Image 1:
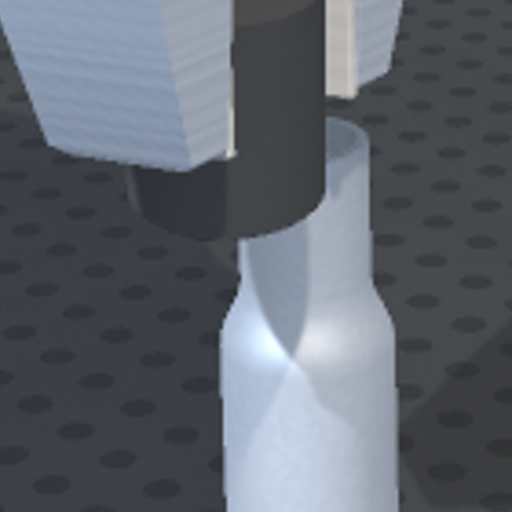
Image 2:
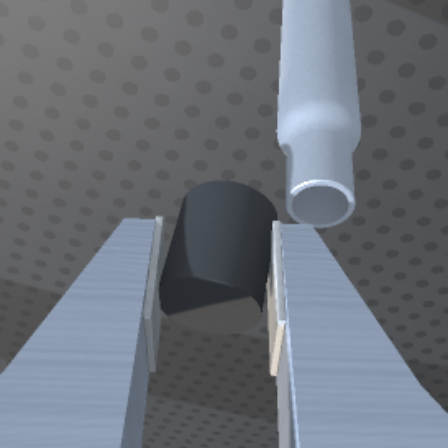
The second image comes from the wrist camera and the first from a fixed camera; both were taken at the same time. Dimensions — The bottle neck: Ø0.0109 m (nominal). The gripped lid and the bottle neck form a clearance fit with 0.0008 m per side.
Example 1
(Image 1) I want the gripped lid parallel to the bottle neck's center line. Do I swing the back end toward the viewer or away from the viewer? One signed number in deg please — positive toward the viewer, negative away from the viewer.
-7

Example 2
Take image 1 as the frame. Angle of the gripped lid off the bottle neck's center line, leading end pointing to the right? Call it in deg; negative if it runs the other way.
-1

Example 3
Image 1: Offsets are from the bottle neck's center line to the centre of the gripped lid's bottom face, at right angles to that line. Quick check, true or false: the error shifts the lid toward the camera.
True
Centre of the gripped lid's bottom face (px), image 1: (227, 190)
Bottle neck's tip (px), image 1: (302, 138)
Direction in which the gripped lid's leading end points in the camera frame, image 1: [0.01, 0.93, 0.38]
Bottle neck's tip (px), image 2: (320, 205)
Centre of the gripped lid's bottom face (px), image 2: (229, 211)
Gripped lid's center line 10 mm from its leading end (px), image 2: (218, 262)
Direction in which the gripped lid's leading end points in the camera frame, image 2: [0.18, -0.78, 0.60]
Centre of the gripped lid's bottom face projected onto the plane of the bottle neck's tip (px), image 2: (230, 207)
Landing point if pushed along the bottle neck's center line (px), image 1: (227, 203)

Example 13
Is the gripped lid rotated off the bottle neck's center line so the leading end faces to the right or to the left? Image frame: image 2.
Right

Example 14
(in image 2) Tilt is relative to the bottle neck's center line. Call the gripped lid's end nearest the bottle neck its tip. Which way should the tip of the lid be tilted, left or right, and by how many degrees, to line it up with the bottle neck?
Left, 6 degrees
